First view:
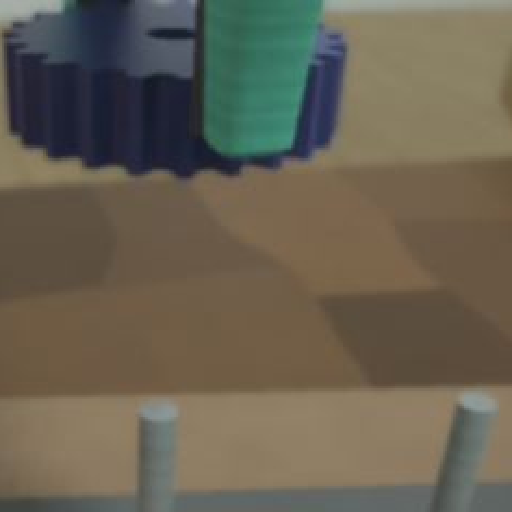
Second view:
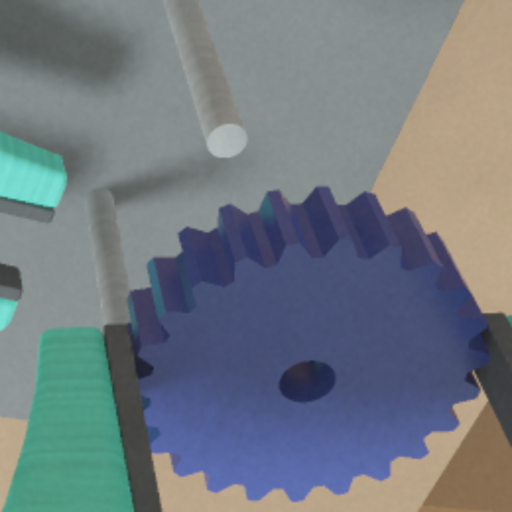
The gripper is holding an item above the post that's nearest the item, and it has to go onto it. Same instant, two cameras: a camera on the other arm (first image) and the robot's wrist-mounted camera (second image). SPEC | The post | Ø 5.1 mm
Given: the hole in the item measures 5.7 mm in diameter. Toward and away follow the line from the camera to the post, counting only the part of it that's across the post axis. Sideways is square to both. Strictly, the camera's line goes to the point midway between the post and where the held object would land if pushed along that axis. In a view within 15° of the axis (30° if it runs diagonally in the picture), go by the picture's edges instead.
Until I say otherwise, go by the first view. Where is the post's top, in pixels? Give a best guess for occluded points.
[158, 410]
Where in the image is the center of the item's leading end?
[170, 123]
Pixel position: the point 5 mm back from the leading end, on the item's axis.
[172, 74]
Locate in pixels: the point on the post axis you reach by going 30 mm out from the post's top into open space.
[167, 183]
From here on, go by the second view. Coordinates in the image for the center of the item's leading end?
[287, 324]
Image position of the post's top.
[227, 141]
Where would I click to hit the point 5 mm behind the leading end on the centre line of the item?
[298, 356]
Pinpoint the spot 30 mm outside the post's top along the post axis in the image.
[275, 285]
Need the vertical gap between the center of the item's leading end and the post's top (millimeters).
37 mm
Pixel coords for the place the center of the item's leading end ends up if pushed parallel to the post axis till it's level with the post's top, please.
[227, 141]
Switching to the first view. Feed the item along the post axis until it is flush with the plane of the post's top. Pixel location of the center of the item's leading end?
[158, 410]
